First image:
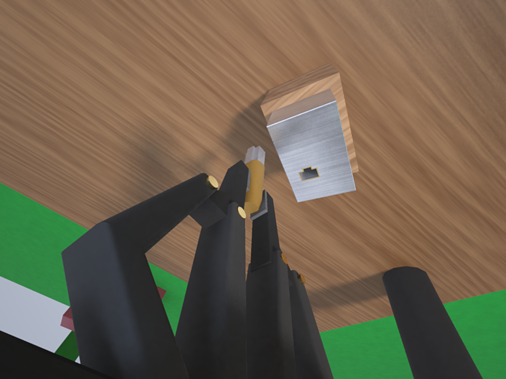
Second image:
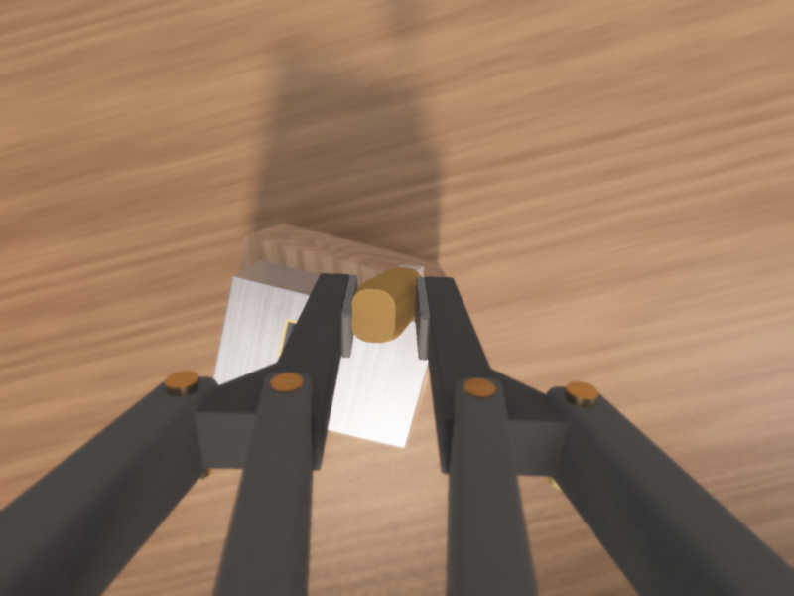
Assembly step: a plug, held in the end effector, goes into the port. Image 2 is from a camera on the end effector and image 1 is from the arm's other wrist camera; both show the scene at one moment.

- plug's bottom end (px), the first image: [255, 152]
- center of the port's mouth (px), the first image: [309, 174]
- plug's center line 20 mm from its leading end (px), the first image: [252, 172]
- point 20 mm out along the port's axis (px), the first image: [309, 191]
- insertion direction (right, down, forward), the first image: [0.19, -0.59, 0.79]
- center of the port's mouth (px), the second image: [294, 341]
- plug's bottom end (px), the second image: [411, 284]
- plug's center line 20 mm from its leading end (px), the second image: [398, 295]
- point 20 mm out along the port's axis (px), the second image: [281, 363]
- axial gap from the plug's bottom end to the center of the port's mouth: 5 mm
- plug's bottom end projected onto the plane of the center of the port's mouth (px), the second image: [411, 281]
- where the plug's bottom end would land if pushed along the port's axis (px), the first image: [256, 149]
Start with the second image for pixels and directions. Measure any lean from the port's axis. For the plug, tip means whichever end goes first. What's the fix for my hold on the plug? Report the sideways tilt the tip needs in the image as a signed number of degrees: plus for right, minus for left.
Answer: -12.7°
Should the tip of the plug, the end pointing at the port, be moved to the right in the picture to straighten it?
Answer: No
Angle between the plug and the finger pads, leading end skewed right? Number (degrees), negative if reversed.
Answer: +12.4
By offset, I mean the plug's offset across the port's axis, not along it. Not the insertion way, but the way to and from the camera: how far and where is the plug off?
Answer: 29 mm too close to the camera
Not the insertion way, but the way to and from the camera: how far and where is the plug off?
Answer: 29 mm too close to the camera
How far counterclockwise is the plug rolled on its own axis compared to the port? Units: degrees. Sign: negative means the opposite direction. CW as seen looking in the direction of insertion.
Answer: +12.5
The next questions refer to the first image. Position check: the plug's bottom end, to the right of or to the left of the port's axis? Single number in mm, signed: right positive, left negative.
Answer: -39
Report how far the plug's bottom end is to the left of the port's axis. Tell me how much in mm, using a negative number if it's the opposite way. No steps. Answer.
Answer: +39
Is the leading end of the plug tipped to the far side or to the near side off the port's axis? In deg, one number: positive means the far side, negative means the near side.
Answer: -11.4
